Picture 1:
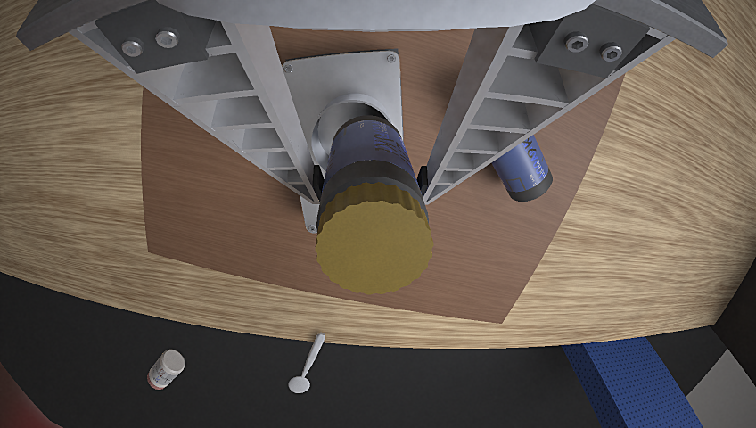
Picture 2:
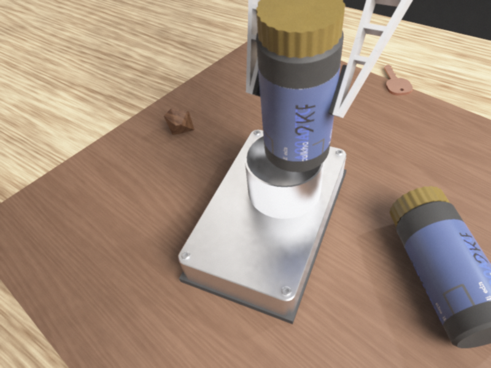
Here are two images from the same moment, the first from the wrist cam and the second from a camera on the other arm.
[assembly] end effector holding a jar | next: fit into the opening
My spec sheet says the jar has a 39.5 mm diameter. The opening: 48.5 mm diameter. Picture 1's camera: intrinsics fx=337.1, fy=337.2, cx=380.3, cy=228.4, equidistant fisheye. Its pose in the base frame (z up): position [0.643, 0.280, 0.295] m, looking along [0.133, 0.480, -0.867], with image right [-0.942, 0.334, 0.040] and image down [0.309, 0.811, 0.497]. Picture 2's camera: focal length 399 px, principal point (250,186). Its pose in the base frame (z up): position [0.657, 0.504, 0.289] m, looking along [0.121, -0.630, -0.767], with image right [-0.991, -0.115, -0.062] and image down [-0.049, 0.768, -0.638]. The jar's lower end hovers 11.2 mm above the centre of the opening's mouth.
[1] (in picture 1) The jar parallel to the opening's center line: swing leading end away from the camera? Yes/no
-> Yes

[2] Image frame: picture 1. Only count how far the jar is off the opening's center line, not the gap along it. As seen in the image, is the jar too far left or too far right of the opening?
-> Too far right

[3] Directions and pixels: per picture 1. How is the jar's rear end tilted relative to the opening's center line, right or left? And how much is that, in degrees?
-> Right, 1°

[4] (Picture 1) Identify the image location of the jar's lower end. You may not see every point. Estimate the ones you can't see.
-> (367,148)

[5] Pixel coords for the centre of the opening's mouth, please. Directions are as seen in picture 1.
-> (352,142)

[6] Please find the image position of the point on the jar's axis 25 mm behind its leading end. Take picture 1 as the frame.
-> (368,166)

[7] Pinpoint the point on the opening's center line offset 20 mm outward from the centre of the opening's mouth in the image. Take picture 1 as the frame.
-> (351,152)

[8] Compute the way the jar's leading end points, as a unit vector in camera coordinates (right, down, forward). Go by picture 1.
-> [-0.06, -0.56, 0.83]

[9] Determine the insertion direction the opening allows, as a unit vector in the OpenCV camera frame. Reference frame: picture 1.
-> [-0.04, -0.50, 0.87]

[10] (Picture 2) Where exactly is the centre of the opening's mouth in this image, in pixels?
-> (284,156)

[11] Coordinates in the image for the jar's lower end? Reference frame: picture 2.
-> (296,148)

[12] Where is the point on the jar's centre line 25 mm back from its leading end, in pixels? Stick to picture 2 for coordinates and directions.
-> (297,119)

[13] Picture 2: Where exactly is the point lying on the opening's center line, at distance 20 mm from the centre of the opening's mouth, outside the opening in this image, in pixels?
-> (284,133)

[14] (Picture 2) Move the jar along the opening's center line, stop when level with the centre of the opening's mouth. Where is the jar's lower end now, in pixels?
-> (296,161)

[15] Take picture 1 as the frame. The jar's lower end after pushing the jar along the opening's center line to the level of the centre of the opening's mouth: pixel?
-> (367,143)

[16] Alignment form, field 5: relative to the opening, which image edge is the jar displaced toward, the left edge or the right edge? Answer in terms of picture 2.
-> Right edge

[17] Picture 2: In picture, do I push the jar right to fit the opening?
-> No
